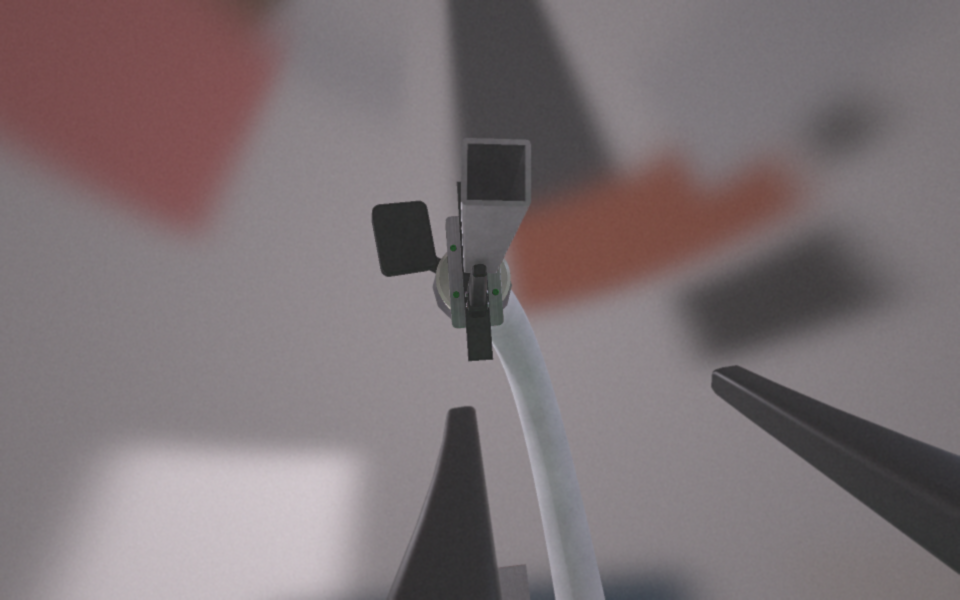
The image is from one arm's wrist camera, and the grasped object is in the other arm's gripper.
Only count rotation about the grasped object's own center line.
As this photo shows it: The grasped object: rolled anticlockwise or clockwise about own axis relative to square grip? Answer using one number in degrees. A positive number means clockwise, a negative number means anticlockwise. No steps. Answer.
5
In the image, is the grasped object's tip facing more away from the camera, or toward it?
toward
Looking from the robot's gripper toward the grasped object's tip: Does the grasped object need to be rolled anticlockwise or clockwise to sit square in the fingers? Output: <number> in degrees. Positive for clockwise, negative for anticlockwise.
5
